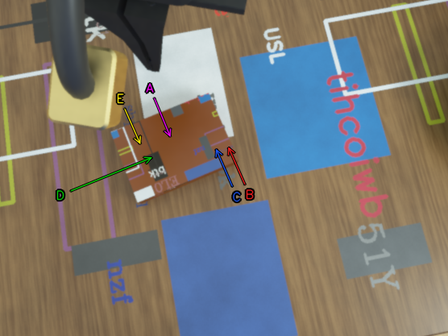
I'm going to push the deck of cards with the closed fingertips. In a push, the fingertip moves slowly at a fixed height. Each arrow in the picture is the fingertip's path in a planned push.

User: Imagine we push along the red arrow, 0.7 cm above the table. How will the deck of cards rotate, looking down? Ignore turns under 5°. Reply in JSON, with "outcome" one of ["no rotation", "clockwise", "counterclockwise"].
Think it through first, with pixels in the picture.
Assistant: The push goes from [244, 184] to [228, 147].
In the picture, it goes mostly up.
The center of mass is at [175, 148].
The push's line passes right of the center of mass.
Pushing up, right of the center of mass, turns it counterclockwise.
Answer: {"outcome": "counterclockwise"}
